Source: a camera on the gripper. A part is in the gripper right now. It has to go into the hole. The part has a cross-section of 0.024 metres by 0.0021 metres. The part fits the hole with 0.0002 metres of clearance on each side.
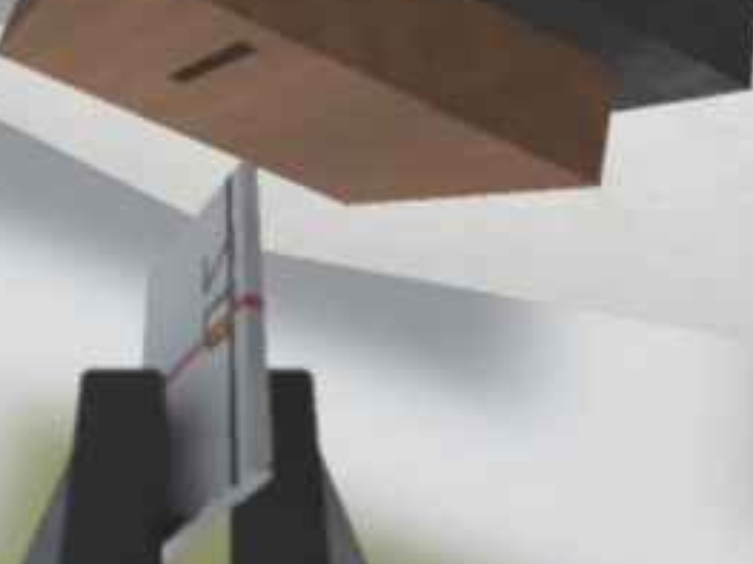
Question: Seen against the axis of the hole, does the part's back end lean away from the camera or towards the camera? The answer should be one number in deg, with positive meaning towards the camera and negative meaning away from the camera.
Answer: 29

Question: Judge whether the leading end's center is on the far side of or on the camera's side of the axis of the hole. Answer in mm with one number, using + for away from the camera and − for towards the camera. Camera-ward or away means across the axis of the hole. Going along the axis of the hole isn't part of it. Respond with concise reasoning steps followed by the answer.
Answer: Leading end at [199, 222], hole at [208, 64]
Gap along the axis ≈ 17.2 mm
Pushed straight in, it lands at [243, 86]
Its miss has a component of 9.2 px away from the camera
Scale that way ≈ 2.42 px/mm
Offset = 9.2 / 2.42 = 3.8 mm
=> 3.8

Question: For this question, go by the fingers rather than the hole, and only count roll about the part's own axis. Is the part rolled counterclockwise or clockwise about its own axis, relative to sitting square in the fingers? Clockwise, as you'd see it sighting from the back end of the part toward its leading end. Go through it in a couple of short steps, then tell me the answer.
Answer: Across its leading end, its midline runs from [191, 220] to [207, 225]
Square in the fingers, that would run from [190, 222] to [208, 222]
So it's rolled about 27° clockwise
=> clockwise

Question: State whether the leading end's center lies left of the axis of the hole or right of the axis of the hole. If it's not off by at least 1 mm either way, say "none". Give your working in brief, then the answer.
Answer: Leading end at [199, 222], hole at [208, 64]
Gap along the axis ≈ 17.2 mm
Pushed straight in, it lands at [243, 86]
Its miss has a component of 39.8 px right
Scale that way ≈ 8.25 px/mm
Offset = 39.8 / 8.25 = 4.8 mm
=> right
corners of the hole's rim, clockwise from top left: [165, 76], [240, 40], [260, 49], [182, 84]
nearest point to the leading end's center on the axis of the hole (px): [160, 204]
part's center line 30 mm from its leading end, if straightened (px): [106, 508]
